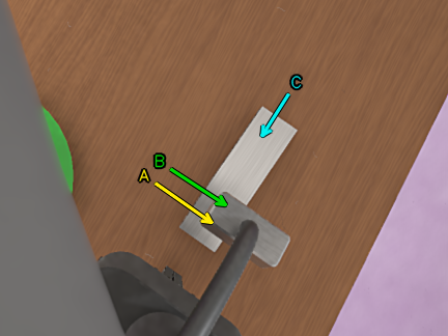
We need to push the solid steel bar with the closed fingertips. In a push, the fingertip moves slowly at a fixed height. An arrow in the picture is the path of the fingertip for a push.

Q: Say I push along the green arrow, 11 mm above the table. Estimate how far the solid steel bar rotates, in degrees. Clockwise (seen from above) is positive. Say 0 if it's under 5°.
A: -25
